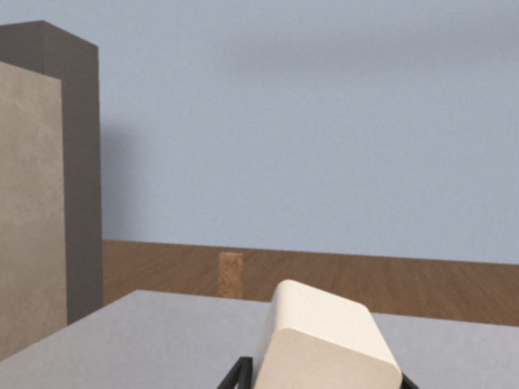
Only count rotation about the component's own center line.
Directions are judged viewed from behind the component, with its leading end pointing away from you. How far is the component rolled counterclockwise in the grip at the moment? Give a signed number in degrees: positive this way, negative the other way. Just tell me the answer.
-18.0
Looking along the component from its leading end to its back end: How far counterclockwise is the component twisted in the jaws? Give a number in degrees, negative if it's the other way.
18.0
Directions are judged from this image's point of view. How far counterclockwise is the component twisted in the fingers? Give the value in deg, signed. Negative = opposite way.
-18.0
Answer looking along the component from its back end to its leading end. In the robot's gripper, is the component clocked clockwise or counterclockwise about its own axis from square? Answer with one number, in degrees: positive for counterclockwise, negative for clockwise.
-18.0
